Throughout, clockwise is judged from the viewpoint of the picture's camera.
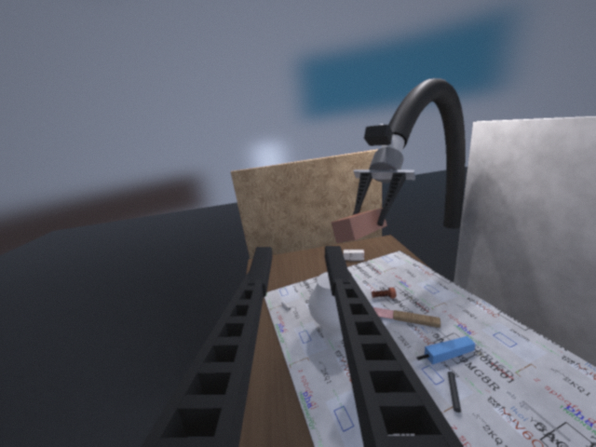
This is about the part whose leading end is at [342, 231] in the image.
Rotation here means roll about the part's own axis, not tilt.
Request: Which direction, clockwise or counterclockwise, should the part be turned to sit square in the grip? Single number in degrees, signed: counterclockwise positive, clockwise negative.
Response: -19
